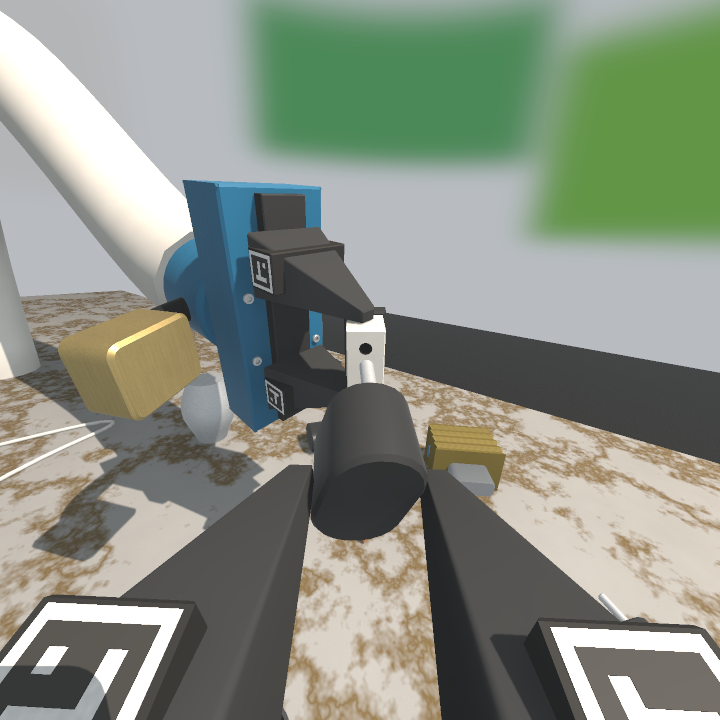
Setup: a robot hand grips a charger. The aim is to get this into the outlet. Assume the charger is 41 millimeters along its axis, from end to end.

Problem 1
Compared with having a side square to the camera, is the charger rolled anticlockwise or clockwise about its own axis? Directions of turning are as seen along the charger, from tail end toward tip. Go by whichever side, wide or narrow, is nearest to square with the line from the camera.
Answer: Clockwise

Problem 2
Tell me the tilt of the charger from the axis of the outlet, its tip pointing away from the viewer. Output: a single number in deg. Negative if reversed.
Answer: -8

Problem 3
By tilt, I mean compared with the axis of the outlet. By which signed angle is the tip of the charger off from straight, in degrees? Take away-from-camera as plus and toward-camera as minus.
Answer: -8°

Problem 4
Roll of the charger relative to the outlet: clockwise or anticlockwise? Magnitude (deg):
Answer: 19 degrees clockwise

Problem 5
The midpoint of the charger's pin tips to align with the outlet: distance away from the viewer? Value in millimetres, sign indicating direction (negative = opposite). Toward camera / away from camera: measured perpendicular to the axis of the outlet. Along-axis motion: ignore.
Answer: +7

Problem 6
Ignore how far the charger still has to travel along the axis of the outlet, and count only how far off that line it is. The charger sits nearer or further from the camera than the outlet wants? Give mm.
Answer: Nearer, 7 mm.

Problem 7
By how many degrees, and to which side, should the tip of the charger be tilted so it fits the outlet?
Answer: 3° to the right

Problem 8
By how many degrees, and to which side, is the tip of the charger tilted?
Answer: 3° to the left

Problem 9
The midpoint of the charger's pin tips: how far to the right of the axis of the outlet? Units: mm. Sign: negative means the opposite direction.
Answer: -3

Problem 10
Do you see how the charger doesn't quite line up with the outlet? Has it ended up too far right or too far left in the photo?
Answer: It's ended up too far left.

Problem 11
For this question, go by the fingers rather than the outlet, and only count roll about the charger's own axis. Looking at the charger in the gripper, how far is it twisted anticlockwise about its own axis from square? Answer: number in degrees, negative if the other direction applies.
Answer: -19
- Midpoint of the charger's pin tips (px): (356, 387)
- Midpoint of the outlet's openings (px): (365, 370)
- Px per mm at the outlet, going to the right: 2.5
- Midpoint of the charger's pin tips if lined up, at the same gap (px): (366, 403)
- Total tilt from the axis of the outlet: 8 degrees
